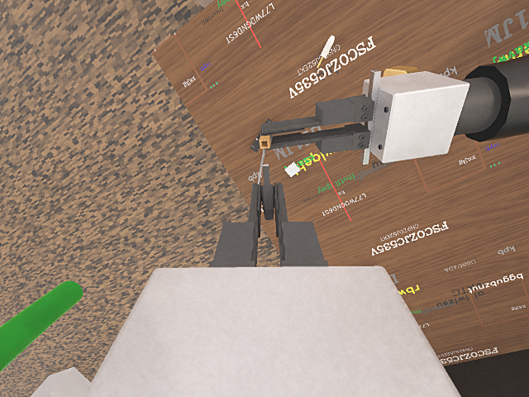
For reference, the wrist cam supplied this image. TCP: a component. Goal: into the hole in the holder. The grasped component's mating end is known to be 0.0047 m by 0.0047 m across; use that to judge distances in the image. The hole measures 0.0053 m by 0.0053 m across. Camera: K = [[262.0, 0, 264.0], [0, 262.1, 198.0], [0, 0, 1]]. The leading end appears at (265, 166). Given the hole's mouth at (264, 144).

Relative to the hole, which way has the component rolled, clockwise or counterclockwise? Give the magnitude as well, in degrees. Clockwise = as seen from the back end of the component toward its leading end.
Unclear from this view: somewhere between 44° clockwise and 4° counterclockwise. A closer look or another angle would help.
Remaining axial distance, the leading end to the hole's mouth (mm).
26.0 mm
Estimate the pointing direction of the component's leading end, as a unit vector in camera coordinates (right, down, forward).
[-0.02, -0.54, 0.84]
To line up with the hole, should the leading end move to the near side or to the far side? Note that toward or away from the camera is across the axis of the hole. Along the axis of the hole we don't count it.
Near side
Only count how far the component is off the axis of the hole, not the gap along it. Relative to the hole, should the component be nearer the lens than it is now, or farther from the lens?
Nearer
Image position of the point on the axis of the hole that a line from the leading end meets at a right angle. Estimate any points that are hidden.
(260, 157)
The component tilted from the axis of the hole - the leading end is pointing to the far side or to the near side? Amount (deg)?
6° to the far side
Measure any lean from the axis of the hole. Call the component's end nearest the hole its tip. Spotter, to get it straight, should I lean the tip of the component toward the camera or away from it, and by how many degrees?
Toward the camera, 6°
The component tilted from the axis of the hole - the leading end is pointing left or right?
Left
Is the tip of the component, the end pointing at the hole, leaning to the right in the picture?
No
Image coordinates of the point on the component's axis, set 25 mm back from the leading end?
(266, 181)
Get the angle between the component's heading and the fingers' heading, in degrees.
6
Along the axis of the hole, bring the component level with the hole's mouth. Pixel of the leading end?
(269, 152)
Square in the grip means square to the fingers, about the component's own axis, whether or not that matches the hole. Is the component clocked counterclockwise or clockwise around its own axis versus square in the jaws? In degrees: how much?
Hard to tell from this view: somewhere between 6° clockwise and 42° counterclockwise. I'd look again from closer, or from another side.
